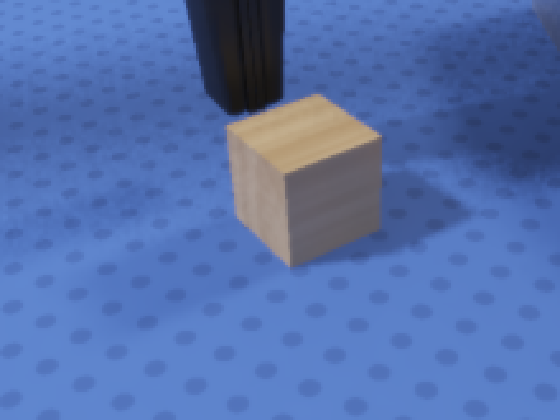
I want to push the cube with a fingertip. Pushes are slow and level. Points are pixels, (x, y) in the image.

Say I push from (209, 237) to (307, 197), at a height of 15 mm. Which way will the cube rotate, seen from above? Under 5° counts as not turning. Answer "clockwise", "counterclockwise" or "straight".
counterclockwise
